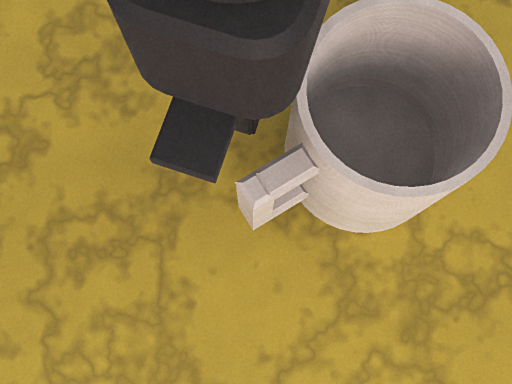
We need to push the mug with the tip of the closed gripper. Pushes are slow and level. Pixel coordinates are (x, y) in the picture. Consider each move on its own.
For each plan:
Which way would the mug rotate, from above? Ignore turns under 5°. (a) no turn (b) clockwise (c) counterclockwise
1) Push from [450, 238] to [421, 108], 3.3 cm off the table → c
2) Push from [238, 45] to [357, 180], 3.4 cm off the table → c
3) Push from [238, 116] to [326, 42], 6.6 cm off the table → b
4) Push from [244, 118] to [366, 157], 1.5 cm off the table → a
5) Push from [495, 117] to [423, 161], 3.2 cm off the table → b
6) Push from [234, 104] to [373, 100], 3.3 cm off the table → b
